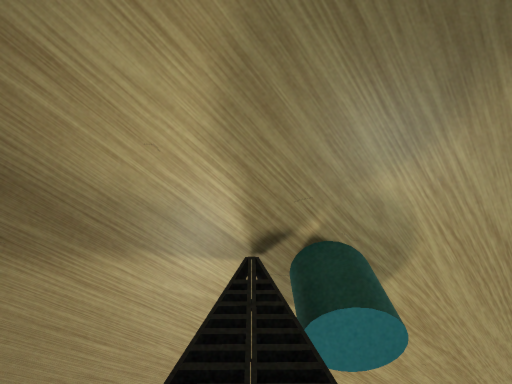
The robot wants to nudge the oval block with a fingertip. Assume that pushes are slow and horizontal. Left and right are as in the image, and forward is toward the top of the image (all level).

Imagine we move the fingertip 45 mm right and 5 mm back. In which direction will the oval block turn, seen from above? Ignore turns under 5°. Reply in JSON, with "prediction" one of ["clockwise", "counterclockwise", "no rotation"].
{"prediction": "clockwise"}
